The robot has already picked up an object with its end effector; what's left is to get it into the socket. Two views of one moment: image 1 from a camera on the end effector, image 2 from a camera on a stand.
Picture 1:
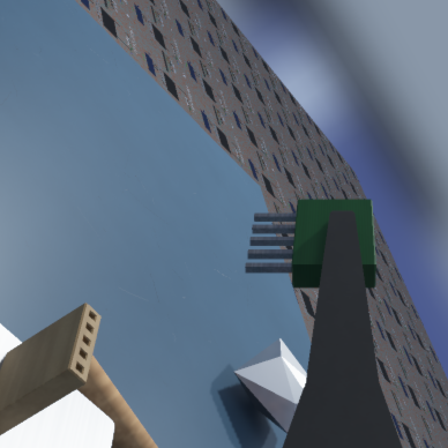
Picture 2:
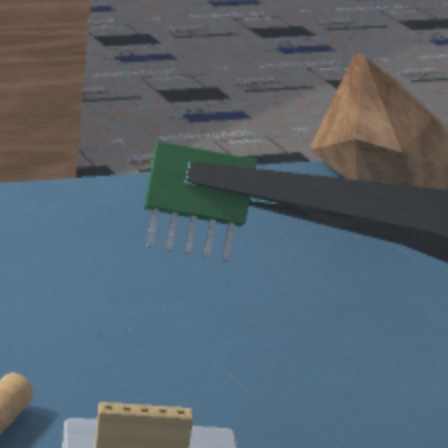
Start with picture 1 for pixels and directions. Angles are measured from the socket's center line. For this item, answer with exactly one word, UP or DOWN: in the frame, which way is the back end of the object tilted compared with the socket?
DOWN

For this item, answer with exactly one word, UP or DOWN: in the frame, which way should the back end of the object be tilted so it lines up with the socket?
UP

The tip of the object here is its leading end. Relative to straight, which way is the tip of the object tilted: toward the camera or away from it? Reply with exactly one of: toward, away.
toward

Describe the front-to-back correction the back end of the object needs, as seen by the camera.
Leaning toward the camera

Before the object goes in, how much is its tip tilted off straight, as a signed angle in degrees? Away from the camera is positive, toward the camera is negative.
-9°

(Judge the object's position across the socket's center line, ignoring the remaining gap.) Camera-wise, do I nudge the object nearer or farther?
farther

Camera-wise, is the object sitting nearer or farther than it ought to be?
nearer

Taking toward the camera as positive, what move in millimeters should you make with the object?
-6 mm
